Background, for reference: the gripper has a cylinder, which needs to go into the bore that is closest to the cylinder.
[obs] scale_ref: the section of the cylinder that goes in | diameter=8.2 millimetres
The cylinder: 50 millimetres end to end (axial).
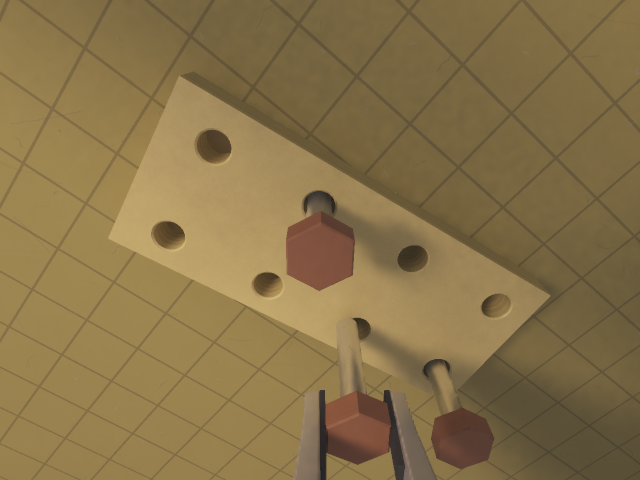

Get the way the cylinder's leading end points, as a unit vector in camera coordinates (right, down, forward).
[0.00, -0.42, 0.91]
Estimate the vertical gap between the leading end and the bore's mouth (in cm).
0.17 cm
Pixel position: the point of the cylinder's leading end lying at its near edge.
(345, 318)
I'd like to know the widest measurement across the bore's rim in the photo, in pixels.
28 px
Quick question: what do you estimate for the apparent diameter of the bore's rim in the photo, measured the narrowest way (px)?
23 px
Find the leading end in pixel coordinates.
(346, 325)
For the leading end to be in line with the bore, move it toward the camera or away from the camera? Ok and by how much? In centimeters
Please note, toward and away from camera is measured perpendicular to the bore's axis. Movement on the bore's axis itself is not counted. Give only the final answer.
Away, 0.41 cm
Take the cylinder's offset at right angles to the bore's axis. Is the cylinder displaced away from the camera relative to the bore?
No
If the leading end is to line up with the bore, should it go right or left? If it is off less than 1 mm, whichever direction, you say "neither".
Right
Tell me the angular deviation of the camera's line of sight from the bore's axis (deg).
38.3 degrees
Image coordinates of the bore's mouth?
(356, 330)
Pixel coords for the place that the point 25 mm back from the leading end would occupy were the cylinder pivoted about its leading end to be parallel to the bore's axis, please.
(351, 373)
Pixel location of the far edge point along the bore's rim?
(358, 341)
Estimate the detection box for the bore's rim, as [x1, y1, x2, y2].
[342, 319, 370, 341]
